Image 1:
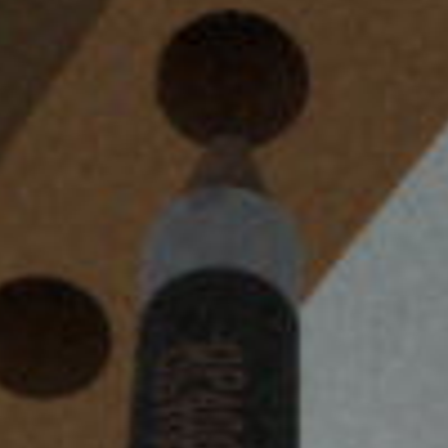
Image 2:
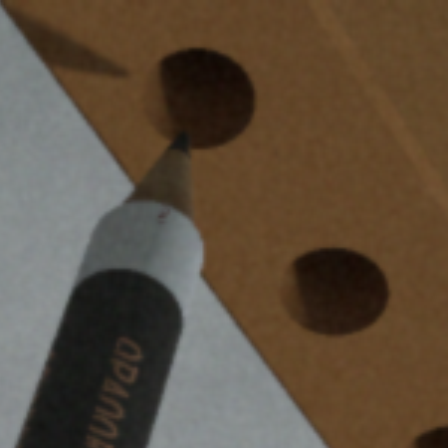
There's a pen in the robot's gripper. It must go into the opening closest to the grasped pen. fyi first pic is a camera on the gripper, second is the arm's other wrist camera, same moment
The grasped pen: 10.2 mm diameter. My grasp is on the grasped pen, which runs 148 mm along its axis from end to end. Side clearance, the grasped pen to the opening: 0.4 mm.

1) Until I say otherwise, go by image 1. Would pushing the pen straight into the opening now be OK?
Yes. It's lined up and straight, so guide it straight in.
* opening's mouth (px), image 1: [231, 81]
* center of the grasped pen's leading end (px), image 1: [229, 122]
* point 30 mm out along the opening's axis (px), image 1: [219, 297]
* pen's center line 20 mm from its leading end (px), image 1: [222, 268]
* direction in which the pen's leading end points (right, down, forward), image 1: [0.07, -0.63, 0.77]
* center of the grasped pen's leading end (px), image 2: [183, 136]
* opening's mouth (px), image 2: [198, 99]
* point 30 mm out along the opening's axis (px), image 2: [137, 283]
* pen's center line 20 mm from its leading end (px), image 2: [143, 260]
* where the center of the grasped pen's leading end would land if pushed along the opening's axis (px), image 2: [196, 98]
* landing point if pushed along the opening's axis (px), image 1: [231, 79]
